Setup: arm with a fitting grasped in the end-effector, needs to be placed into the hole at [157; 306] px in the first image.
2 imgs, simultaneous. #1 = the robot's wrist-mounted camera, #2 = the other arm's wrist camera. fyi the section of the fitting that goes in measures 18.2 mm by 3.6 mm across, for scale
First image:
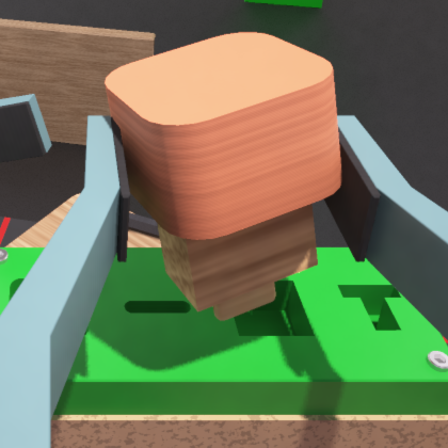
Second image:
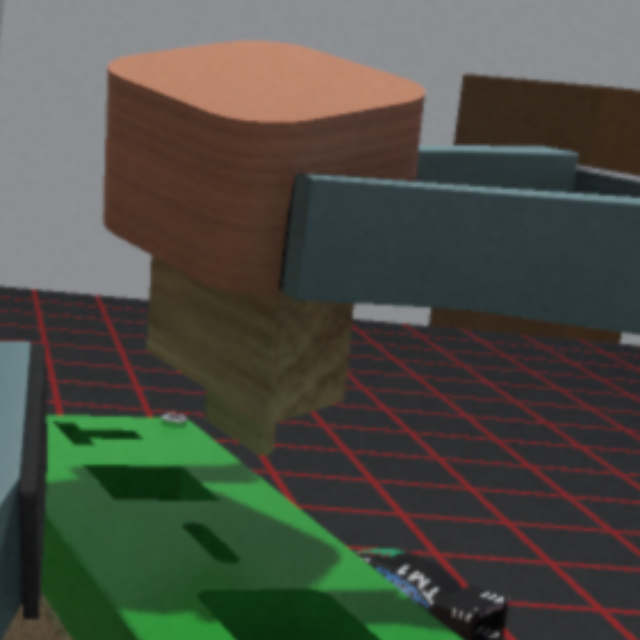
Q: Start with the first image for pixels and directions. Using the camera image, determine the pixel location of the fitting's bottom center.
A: (245, 307)
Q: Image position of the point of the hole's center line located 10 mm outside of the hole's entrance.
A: (159, 281)
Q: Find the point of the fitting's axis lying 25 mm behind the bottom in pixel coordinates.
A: (234, 228)
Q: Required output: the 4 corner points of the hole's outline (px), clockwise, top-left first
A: (124, 300), (188, 300), (191, 313), (125, 313)
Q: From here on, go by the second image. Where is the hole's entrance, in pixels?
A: (210, 542)
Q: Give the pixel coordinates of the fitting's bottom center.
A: (238, 434)
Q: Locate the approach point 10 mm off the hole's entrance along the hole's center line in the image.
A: (217, 486)
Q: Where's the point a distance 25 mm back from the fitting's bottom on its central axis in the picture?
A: (247, 312)
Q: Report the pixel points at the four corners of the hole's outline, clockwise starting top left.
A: (178, 522), (203, 523), (244, 563), (218, 563)
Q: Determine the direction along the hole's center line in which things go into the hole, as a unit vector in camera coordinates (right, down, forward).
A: [-0.11, 0.99, 0.12]
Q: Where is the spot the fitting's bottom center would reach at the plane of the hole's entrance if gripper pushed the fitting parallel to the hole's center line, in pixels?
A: (230, 501)
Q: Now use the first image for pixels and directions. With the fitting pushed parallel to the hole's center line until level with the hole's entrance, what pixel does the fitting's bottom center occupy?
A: (240, 341)
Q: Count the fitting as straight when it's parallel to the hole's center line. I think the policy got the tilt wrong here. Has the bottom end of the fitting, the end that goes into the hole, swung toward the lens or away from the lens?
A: toward
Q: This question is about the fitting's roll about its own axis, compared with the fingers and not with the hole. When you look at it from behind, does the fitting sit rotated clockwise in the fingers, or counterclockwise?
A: counterclockwise
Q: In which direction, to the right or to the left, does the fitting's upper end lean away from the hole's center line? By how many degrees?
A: Left, 13°
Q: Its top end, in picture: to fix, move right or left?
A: right
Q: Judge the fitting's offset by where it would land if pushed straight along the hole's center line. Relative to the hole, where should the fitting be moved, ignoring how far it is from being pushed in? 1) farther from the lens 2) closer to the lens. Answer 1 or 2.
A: 1
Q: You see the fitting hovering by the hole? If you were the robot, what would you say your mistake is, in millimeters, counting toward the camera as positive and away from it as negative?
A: +6.3 mm
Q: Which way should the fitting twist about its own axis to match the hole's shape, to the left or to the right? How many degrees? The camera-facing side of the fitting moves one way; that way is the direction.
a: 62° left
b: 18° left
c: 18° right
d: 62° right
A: b
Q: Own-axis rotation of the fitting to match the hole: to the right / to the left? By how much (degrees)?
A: Left, 18°
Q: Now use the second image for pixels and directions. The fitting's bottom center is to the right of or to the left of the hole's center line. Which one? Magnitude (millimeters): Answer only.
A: Right, 2.6 mm
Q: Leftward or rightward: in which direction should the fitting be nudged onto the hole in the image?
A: Leftward
